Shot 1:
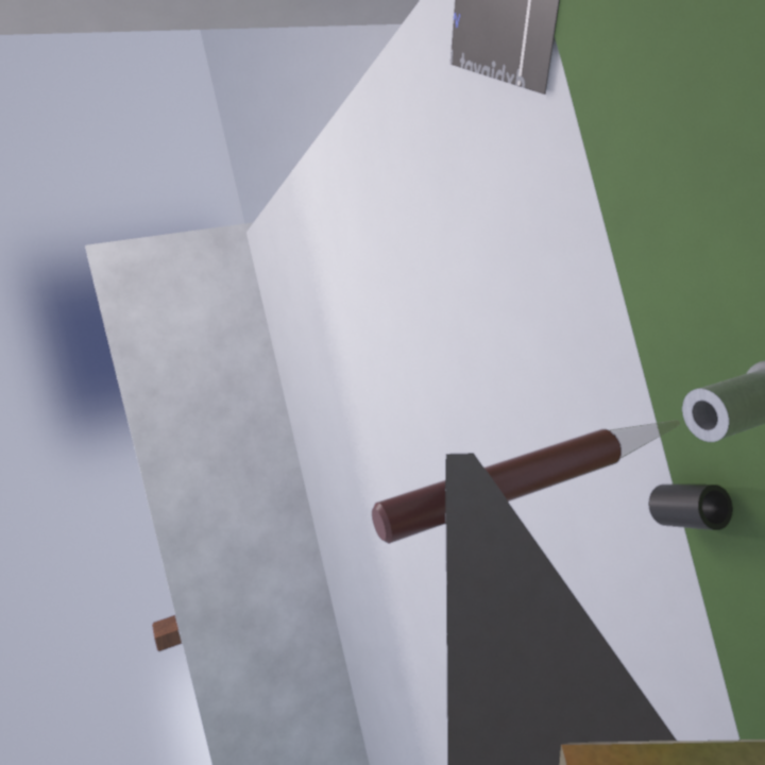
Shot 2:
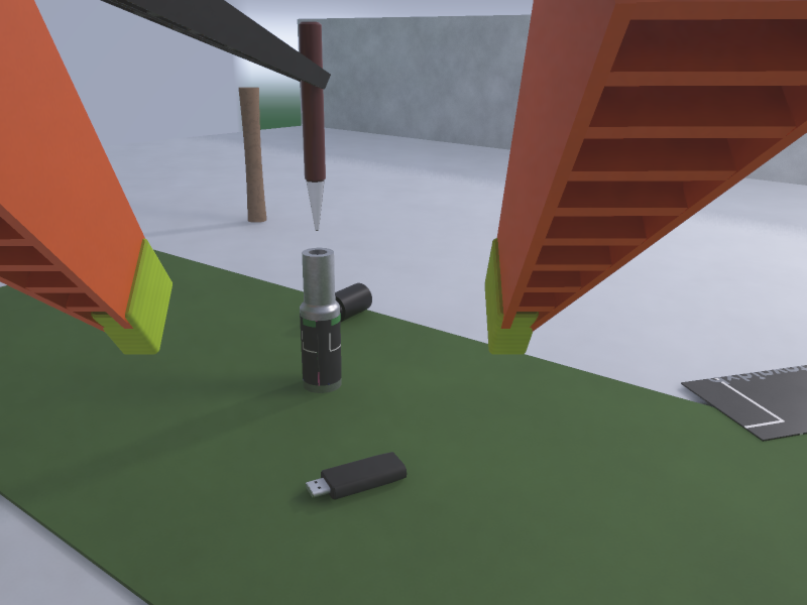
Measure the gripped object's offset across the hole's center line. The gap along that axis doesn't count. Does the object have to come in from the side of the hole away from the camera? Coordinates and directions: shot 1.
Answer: No
